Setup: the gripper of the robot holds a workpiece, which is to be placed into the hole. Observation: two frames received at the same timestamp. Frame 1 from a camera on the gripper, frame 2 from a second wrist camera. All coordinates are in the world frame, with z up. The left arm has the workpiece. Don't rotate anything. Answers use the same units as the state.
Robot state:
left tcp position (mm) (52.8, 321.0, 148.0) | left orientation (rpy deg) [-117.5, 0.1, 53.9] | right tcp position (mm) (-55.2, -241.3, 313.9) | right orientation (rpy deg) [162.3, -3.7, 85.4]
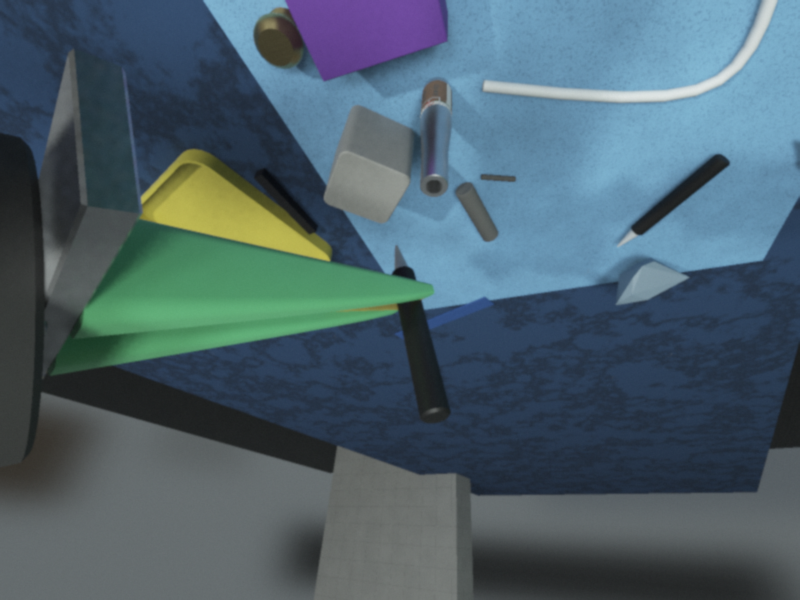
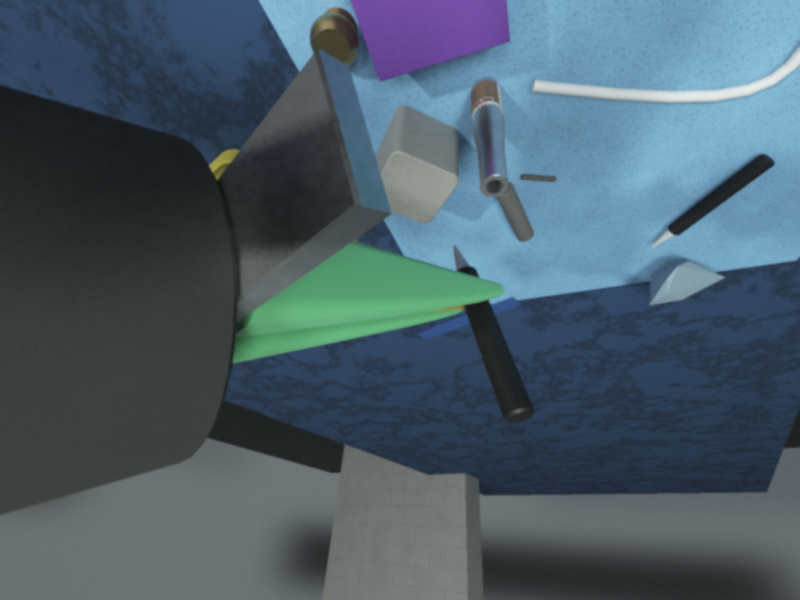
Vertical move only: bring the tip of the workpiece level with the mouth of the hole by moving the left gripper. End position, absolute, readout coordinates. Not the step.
(52.8, 321.0, 126.5)
